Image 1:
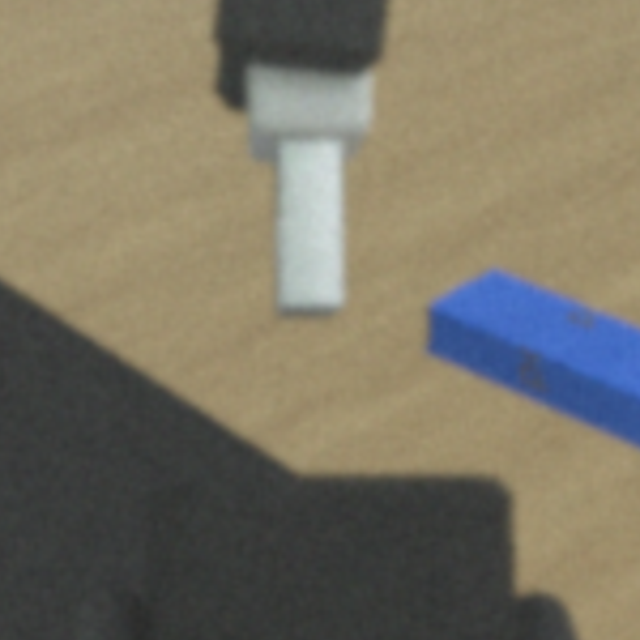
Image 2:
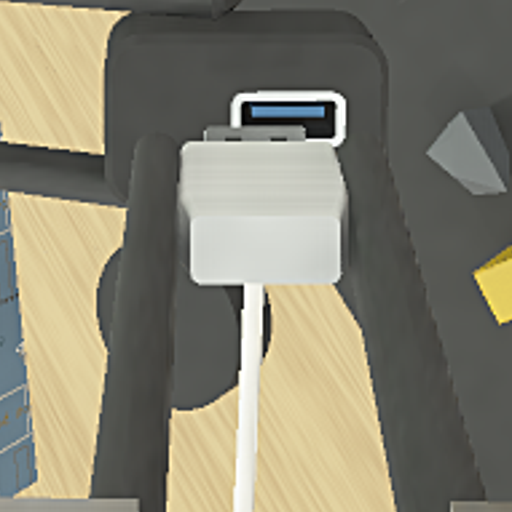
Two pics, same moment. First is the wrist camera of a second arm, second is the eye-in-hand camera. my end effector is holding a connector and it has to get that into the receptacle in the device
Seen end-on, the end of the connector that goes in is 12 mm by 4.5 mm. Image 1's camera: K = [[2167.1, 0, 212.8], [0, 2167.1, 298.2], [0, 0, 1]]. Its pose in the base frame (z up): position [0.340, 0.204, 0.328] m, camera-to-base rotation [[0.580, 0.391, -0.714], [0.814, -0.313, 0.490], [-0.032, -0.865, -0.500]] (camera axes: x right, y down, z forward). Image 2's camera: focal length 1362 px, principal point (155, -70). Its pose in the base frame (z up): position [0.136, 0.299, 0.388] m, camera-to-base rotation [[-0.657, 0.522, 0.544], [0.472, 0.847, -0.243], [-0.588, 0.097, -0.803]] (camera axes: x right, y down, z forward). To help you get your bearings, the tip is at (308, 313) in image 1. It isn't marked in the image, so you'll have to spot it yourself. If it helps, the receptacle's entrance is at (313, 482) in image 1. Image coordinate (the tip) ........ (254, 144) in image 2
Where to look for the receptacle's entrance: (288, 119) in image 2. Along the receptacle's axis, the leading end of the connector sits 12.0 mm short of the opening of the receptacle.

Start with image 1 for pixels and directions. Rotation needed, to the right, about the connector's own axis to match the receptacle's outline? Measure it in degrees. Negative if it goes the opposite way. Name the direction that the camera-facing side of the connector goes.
-1
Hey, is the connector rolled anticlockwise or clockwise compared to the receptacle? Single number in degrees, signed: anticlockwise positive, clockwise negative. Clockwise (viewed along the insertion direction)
+1
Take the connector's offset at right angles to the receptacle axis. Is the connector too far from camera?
No
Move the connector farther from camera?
Yes
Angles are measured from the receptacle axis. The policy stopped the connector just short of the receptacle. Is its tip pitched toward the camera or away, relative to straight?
Its tip is pitched away from the camera.
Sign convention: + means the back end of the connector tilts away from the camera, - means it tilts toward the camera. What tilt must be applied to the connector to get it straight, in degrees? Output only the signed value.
+3
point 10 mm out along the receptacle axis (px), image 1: (313, 347)
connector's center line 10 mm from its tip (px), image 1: (307, 175)
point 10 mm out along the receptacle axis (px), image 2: (296, 142)
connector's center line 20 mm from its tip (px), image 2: (260, 197)
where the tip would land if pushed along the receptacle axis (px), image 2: (247, 116)
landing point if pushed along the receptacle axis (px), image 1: (308, 480)
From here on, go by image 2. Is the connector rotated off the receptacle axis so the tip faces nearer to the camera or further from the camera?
further
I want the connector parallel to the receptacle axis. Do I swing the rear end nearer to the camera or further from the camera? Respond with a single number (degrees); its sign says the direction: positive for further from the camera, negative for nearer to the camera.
+2
